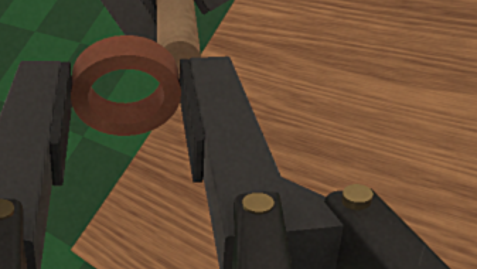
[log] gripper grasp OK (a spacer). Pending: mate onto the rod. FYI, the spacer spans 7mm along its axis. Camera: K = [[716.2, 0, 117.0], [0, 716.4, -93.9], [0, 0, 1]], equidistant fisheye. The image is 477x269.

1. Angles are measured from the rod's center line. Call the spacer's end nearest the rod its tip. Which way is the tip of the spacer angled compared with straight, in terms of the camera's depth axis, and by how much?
Toward the camera, 11°
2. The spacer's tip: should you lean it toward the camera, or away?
away
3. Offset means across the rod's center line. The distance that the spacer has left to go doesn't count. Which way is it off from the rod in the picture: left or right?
Left
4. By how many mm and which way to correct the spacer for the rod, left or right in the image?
12 mm right
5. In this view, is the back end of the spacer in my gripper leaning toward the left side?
No
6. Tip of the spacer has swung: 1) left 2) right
1
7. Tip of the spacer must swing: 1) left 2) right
2
